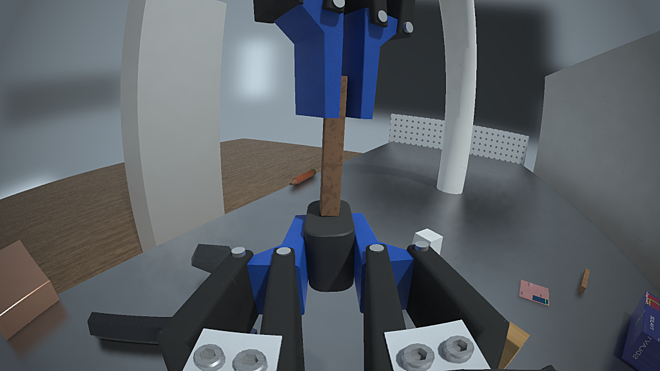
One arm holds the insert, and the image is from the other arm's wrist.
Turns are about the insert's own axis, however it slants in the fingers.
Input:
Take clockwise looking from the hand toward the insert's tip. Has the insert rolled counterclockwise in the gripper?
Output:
no
